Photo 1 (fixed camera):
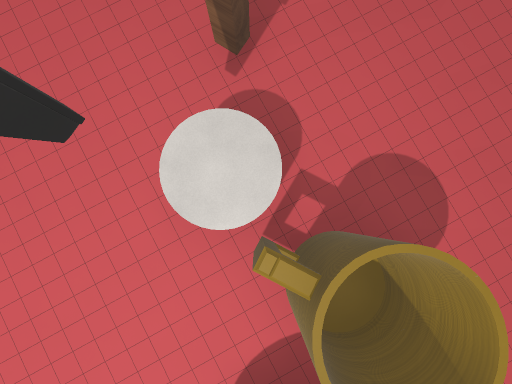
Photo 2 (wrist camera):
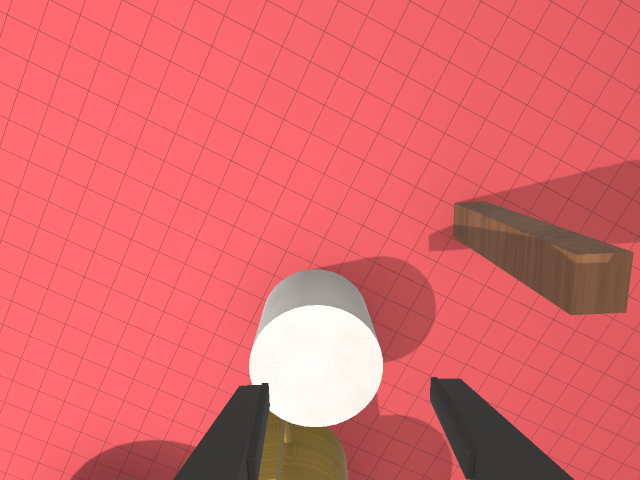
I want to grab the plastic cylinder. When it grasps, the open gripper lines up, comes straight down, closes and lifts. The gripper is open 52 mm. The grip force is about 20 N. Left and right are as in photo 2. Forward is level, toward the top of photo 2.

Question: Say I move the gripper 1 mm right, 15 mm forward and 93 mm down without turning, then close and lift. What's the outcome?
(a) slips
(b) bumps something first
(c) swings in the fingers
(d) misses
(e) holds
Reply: d
